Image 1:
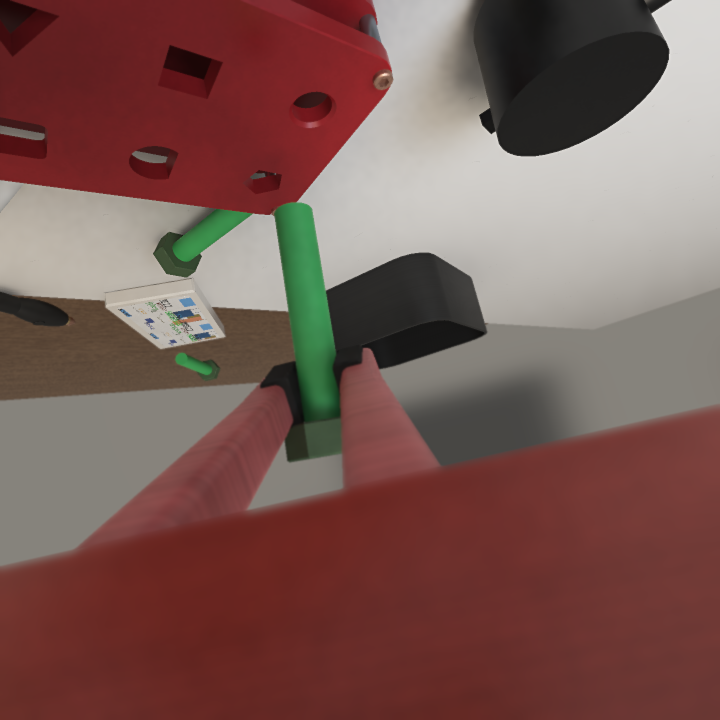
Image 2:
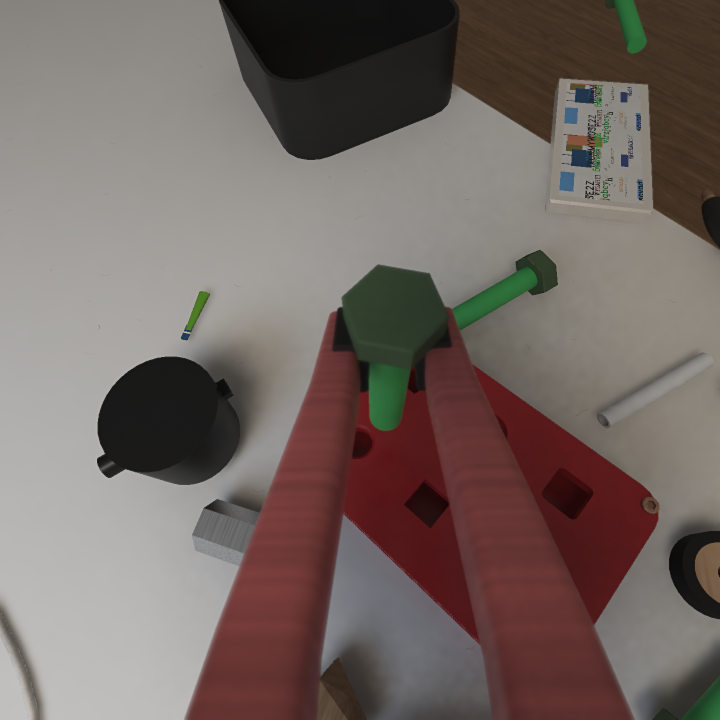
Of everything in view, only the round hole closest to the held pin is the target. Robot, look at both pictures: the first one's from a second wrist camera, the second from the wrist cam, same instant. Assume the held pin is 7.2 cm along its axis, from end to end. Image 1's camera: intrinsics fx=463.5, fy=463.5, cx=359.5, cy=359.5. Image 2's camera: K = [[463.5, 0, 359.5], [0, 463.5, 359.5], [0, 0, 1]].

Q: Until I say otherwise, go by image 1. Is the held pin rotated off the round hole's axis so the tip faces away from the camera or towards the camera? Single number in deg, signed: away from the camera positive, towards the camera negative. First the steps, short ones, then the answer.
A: If it were straight, the held pin would be seen about 60° from end-on
It's seen about 60° from end-on
Its rear end leans 60 - 60 = 0°
So: 0

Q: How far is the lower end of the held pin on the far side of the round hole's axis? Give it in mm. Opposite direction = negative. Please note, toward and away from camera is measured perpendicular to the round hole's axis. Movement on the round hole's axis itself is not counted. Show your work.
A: Image 1: tip at [293, 212], round hole at [312, 110]
Image 2: tip at [385, 415], round hole at [356, 441]
Let g be the gap along the axis, d the offset away from image 1's camera, and s the offset to the right in image 1
s ≈ -12.6 mm
In image 1 it looks 24.8 mm out along the axis: 0.77 g + 0.64 d + 0.03 s = 24.8
In image 2 it looks 5.9 mm out along the axis: 0.29 g + 0.89 d + 0.36 s = 5.9
Solving: g = 31.5 mm, d = 1.5 mm
So: 1.5

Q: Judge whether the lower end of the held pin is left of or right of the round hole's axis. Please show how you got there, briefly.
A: Tip at [293, 212], round hole at [312, 110]
Gap along the axis ≈ 31.3 mm
Pushed straight in, it lands at [273, 122]
Its miss has a component of 40.7 px left
Scale that way ≈ 3.22 px/mm
Offset = 40.7 / 3.22 = 12.6 mm
So: Left
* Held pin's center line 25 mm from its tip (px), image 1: [305, 291]
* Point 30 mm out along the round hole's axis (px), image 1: [333, 196]
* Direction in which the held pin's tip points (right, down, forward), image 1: [-0.17, -0.97, 0.19]
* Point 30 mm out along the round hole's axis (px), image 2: [350, 417]
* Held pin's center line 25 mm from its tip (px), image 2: [387, 388]
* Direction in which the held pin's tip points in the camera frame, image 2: [0.02, 0.43, 0.90]
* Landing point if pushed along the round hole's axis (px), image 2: [387, 440]
